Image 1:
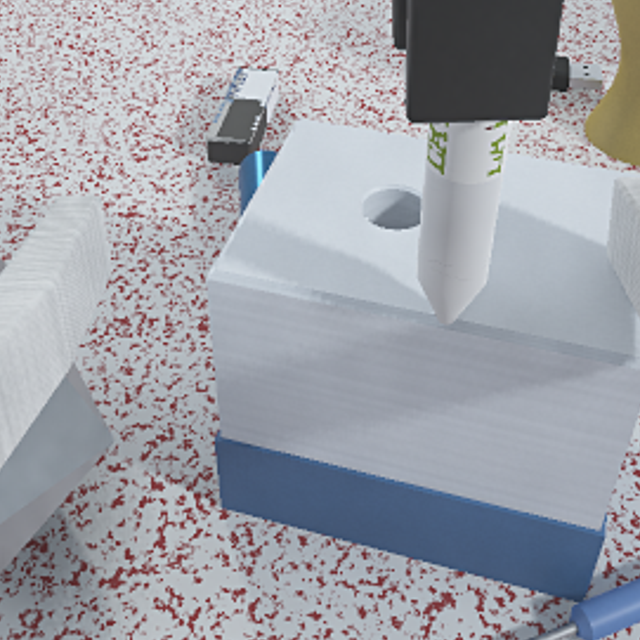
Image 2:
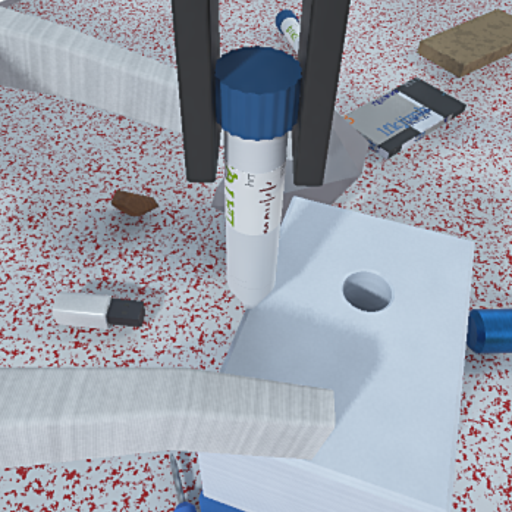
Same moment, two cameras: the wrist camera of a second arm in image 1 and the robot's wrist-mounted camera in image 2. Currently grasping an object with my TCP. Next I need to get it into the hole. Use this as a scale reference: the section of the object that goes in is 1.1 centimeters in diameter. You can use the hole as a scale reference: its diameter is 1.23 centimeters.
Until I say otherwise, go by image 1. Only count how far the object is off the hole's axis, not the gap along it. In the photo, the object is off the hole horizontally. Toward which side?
The right side

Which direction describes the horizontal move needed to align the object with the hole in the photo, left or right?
Left

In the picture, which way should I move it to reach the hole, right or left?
left

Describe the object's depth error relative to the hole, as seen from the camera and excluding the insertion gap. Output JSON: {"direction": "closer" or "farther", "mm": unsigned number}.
{"direction": "closer", "mm": 27.7}

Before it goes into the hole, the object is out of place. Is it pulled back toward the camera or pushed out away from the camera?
Pulled back
